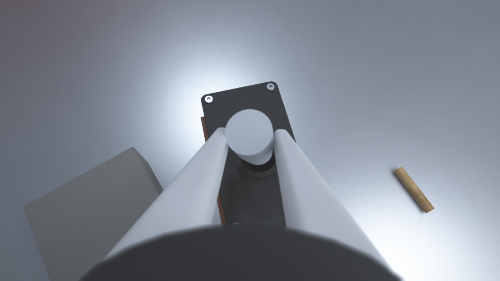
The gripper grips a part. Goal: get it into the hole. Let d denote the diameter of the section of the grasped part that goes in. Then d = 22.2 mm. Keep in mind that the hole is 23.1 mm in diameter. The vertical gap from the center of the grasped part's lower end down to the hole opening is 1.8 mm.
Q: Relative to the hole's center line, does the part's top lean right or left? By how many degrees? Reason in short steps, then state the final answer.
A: Leading end at (258, 150)
30 mm back along its center line: (250, 135)
If it were straight, that would be at (260, 129)
The difference has a component of 8.7 px left
At about 1.97 px/mm, that's 8.7 / 1.97 = 4.4 mm
Its top leans asin(4.4 / 30) = 8° that way, so its leading end points right
So: 8° left
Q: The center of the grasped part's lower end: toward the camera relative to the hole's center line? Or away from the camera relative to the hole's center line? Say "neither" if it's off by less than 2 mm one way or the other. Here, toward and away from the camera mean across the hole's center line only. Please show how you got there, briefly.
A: Leading end at (258, 150), hole at (258, 153)
Gap along the axis ≈ 1.8 mm
Pushed straight in, it lands at (258, 151)
Its miss has a component of 2.0 px away from the camera
Scale that way ≈ 1.54 px/mm
Offset = 2.0 / 1.54 = 1.3 mm
So: neither
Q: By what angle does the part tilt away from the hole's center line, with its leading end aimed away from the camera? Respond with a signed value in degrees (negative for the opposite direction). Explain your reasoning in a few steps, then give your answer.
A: Leading end at (258, 150)
30 mm back along its center line: (250, 135)
If it were straight, that would be at (260, 129)
The difference has a component of 6.5 px toward the camera
At about 1.79 px/mm, that's 6.5 / 1.79 = 3.6 mm
Its top leans asin(3.6 / 30) = 7° that way, so its leading end points away from the camera
So: 7
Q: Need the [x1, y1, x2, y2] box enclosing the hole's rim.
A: [239, 136, 277, 172]
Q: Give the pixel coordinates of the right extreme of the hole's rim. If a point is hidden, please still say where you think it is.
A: (277, 155)
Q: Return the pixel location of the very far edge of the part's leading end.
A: (259, 137)
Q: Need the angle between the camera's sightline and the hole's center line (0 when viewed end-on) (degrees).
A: 20
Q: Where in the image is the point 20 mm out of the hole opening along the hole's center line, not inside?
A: (259, 141)
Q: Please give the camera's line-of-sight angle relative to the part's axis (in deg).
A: 16
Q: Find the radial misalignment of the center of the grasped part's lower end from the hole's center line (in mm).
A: 1.4
